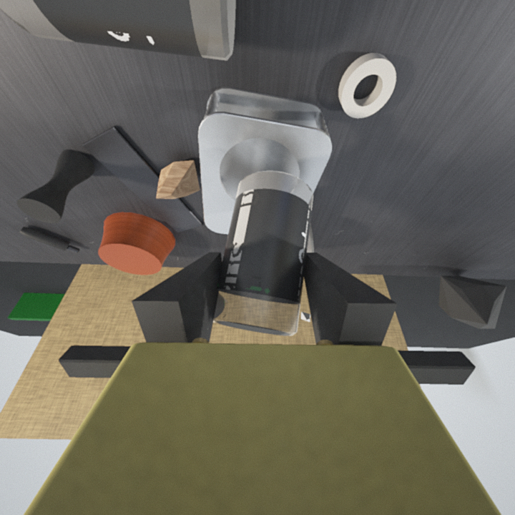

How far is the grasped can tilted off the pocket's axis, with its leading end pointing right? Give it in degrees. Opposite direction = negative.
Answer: 9
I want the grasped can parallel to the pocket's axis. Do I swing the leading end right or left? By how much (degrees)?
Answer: 9° left
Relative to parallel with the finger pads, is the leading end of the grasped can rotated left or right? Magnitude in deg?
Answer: 9° right
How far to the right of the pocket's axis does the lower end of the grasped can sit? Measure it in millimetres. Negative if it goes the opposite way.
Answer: 9.8
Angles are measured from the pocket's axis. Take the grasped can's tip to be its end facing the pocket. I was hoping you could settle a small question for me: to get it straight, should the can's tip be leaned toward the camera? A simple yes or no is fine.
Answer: No
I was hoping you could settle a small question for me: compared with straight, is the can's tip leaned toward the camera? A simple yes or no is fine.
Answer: Yes
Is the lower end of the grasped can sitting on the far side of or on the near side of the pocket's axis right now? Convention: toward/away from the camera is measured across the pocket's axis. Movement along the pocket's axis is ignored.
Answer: far side
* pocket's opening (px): (259,178)
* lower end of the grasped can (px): (275,192)
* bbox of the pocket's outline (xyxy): [219, 138, 299, 207]
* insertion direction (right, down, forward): [0.02, -0.83, 0.56]
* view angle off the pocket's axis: 36°
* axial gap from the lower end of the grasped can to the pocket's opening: 12.1 mm
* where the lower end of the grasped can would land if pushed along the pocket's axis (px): (274,179)
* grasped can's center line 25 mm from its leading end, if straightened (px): (276,223)
